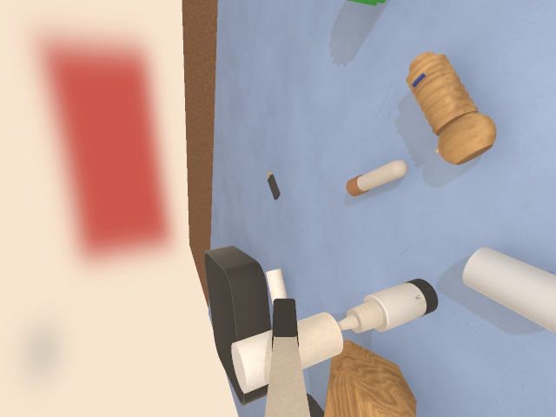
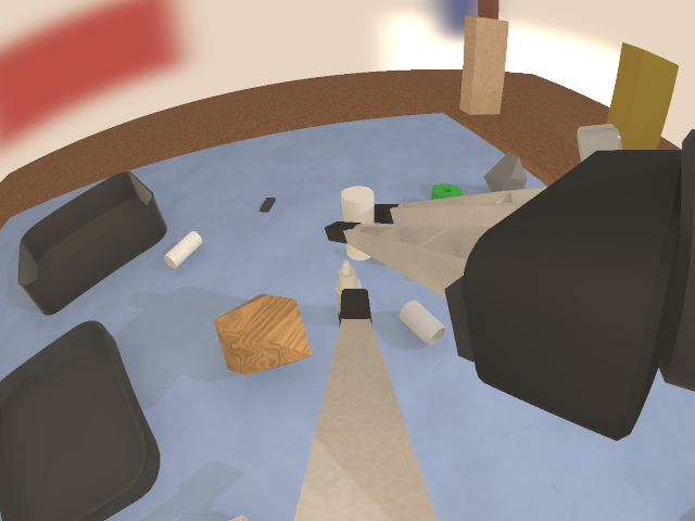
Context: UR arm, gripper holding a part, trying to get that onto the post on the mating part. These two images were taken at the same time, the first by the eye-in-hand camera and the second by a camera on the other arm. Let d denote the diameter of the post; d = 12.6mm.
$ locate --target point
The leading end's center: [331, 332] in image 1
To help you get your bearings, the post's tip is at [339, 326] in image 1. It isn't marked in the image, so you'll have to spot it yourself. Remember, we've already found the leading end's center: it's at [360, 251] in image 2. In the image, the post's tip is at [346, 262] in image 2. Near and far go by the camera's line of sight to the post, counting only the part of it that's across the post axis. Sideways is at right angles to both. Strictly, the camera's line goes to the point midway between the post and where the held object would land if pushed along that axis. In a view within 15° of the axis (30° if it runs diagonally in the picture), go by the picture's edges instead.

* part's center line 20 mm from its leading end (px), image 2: [359, 225]
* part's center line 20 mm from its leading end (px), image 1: [290, 347]
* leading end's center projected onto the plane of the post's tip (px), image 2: [360, 263]
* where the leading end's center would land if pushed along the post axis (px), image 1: [350, 325]

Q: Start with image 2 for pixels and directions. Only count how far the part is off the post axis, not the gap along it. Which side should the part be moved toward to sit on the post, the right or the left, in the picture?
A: left

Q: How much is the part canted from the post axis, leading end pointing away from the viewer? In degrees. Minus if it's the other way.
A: 0

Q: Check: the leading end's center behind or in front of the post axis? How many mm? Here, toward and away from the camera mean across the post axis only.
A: in front, 2.6 mm
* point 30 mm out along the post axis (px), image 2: [343, 225]
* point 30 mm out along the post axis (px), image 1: [283, 347]

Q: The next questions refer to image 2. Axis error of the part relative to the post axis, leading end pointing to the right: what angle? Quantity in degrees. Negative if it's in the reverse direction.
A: 0
